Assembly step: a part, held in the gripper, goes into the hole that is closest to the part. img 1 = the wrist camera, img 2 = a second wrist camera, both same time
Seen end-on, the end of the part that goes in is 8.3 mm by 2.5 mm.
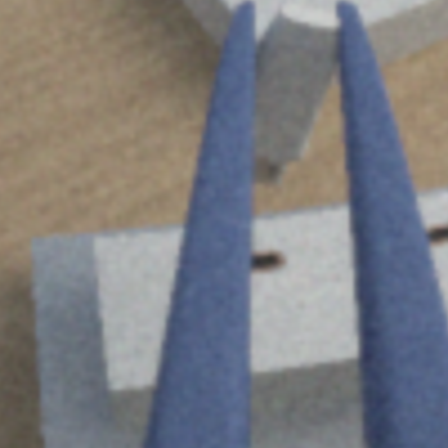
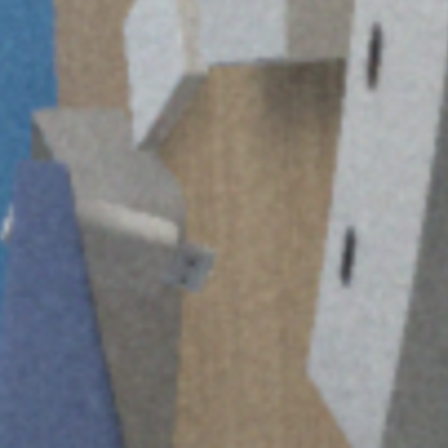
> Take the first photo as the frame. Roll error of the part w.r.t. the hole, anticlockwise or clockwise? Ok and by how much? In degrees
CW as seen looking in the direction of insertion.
Hard to tell from this view: somewhere between 26° clockwise and 3° anticlockwise. I'd look again from closer, or from another side.
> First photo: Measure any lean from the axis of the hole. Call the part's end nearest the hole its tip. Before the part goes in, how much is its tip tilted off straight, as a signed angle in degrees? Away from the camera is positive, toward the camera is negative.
-11°
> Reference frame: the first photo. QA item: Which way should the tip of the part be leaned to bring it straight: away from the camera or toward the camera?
The tip should be leaned 11° away from the camera.
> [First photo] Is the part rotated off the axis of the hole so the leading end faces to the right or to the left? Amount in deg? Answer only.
14° left
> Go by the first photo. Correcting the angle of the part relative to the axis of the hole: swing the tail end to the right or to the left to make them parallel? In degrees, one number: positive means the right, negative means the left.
-14
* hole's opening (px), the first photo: (255, 262)
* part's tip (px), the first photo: (255, 179)
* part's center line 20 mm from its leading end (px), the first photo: (289, 78)
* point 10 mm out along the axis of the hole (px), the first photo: (256, 227)
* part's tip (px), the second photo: (207, 271)
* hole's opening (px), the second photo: (348, 257)
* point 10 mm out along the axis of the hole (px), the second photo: (289, 261)
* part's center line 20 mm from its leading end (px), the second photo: (83, 236)
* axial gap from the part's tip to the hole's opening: 23.5 mm
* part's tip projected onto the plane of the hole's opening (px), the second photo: (349, 262)
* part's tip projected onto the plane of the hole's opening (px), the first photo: (254, 266)
